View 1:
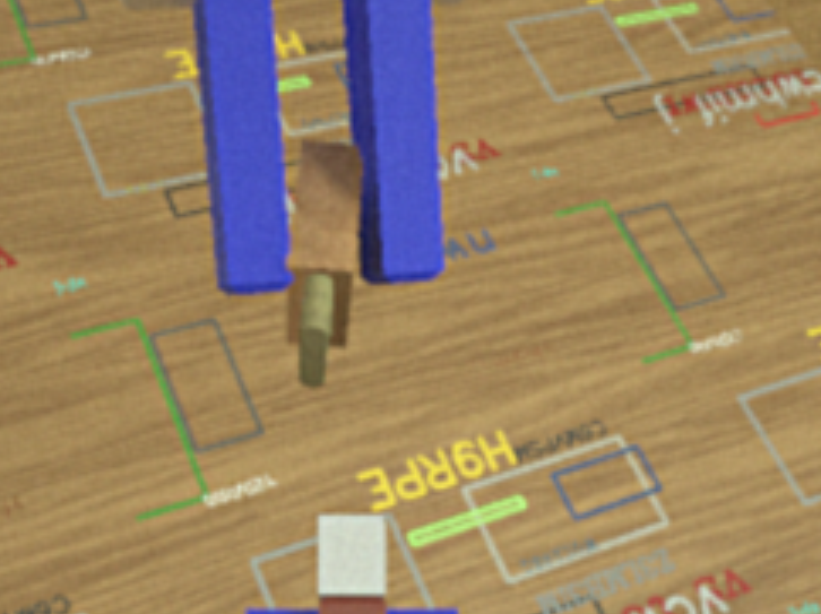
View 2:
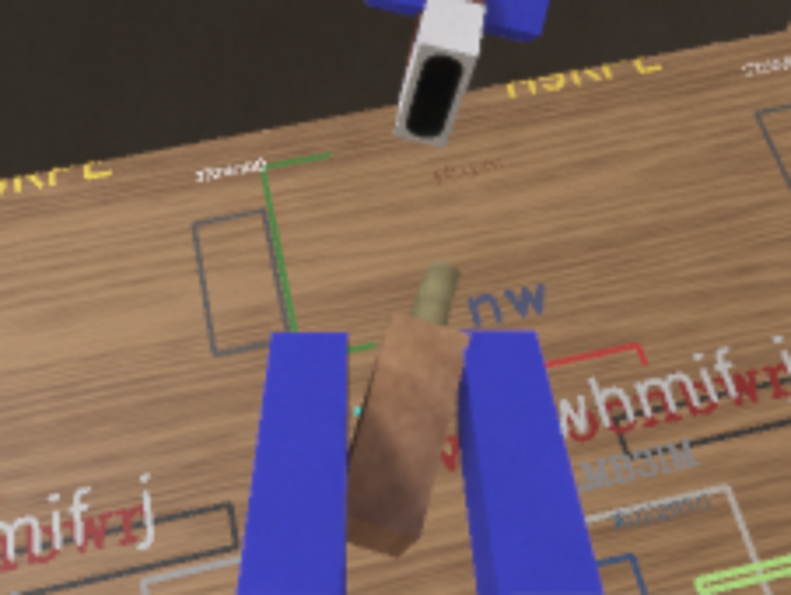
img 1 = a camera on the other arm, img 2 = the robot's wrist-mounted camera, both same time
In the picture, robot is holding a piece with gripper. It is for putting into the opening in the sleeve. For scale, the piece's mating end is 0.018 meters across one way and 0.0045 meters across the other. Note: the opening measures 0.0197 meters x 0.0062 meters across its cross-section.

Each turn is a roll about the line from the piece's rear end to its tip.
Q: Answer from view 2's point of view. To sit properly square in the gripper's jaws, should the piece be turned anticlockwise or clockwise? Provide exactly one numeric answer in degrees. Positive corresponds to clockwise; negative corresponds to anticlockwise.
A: -6
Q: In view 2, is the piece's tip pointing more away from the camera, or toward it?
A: Away
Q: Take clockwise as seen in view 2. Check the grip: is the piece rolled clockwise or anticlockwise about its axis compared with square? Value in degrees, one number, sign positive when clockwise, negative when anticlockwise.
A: 6
